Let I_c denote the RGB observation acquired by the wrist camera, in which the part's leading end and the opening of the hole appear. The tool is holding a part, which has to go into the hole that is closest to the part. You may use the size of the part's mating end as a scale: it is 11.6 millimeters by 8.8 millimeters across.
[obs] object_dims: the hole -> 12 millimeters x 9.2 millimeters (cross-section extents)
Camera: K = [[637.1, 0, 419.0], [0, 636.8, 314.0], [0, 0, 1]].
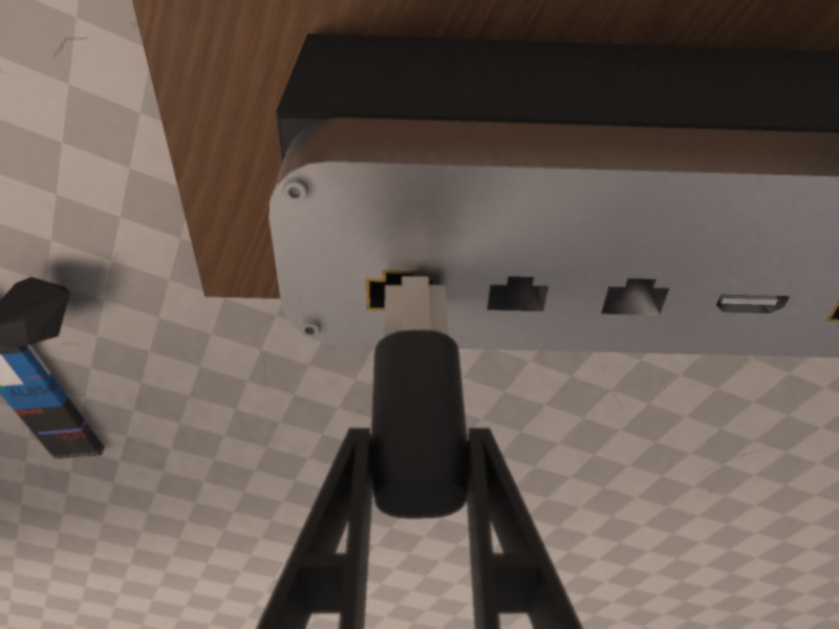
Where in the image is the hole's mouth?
(399, 295)
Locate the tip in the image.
(415, 297)
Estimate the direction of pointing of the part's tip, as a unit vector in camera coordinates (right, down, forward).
[-0.02, -0.69, 0.72]
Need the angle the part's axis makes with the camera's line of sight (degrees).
42.1 degrees
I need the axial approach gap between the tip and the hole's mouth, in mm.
2.0 mm
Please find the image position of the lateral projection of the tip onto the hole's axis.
(398, 301)
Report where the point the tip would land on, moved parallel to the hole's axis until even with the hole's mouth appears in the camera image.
(415, 290)
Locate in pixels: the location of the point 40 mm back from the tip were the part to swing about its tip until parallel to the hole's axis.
(413, 464)
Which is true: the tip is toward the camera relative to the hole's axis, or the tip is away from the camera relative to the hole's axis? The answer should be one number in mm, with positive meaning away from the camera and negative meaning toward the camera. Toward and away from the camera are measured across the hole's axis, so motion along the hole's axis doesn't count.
-1.3
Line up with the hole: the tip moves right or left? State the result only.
left
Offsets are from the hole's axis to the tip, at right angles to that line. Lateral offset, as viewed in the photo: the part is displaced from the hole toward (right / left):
Right
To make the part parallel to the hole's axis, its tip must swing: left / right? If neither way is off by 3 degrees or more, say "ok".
ok
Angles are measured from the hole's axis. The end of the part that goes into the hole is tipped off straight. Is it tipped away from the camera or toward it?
toward
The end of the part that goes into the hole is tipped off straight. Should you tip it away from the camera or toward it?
away
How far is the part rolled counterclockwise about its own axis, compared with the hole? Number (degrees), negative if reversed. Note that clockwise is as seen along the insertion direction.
1.9
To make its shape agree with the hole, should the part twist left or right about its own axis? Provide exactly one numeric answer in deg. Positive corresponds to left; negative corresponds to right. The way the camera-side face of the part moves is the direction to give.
-1.9
